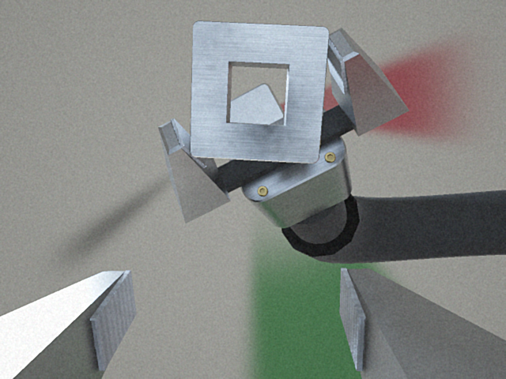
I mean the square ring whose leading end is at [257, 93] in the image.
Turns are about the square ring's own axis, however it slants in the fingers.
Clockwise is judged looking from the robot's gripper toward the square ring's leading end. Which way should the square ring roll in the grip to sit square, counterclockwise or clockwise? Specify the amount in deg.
clockwise, 30°

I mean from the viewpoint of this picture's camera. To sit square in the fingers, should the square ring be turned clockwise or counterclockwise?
counterclockwise

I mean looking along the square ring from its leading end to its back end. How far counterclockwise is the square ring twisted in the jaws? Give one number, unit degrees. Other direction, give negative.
-30
